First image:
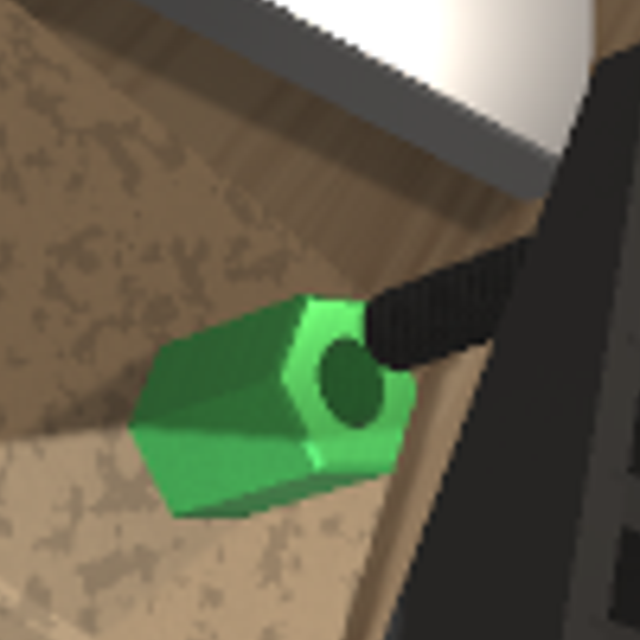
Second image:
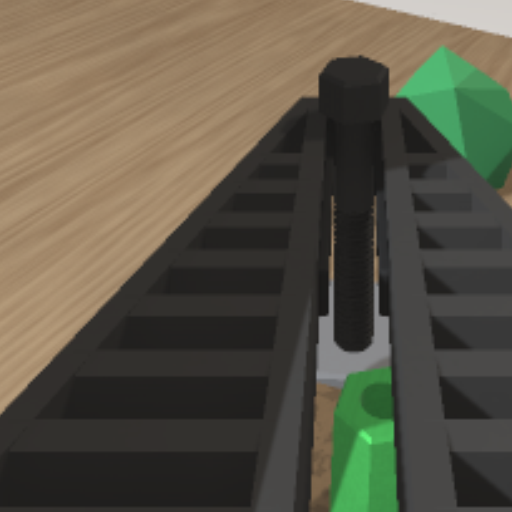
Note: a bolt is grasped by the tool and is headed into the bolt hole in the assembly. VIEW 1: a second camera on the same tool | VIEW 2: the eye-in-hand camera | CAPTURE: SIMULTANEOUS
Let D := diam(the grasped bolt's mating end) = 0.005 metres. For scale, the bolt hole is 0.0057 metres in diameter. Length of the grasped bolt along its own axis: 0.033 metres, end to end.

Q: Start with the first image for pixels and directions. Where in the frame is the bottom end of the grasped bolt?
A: (390, 332)
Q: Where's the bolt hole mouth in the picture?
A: (351, 382)
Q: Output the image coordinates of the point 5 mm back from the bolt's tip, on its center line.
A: (450, 310)
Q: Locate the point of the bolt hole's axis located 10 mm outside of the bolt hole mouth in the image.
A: (470, 342)
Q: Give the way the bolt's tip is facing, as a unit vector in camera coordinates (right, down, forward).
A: [-0.76, 0.35, 0.55]
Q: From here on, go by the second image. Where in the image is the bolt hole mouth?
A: (383, 400)
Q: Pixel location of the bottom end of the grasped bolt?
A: (353, 339)
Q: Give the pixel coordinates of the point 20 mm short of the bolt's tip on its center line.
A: (353, 176)
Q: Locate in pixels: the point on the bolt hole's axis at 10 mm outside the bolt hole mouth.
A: (386, 318)
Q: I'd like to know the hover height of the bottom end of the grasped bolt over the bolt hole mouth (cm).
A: 0.73
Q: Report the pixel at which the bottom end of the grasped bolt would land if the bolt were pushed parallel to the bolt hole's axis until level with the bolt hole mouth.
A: (351, 398)
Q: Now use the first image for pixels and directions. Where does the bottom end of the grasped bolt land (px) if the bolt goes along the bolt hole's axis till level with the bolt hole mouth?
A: (304, 362)
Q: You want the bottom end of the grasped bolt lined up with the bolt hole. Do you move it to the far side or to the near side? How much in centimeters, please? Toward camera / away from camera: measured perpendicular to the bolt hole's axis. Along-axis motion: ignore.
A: 0.34 cm to the far side
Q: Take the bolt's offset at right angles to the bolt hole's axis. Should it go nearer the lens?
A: No
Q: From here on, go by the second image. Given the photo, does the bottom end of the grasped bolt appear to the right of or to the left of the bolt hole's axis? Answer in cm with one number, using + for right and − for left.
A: -0.39
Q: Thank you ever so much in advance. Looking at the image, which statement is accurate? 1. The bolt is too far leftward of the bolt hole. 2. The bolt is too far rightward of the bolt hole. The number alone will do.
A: 1
